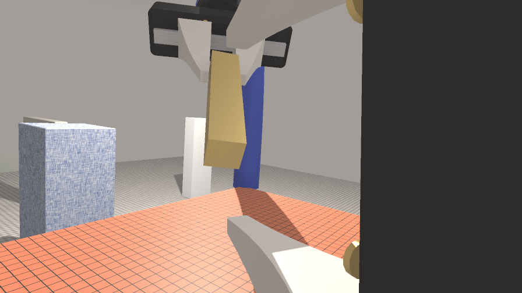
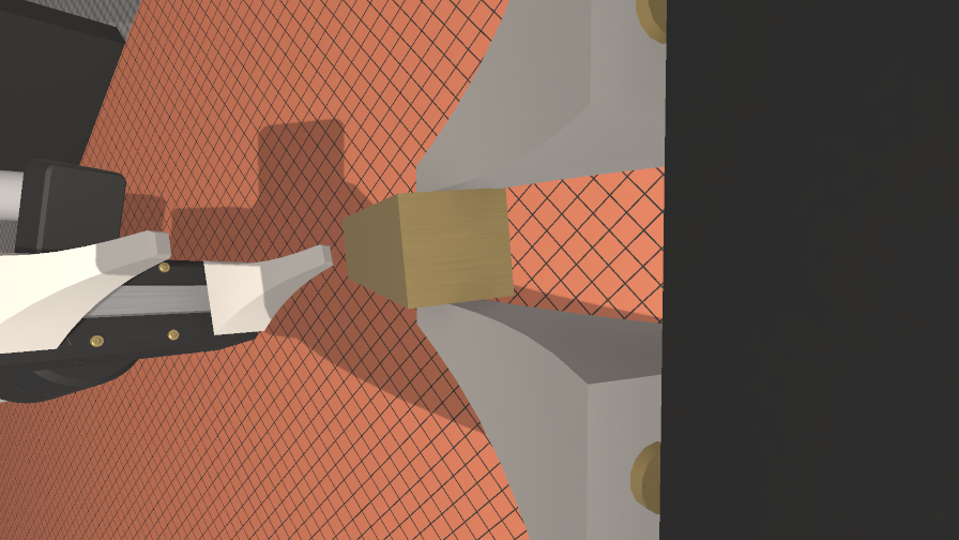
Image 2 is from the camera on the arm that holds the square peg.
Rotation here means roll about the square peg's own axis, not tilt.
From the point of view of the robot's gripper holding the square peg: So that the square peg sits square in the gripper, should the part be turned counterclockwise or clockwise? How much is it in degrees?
5° clockwise
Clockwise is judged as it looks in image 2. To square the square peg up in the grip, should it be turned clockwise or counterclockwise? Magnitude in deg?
5° clockwise
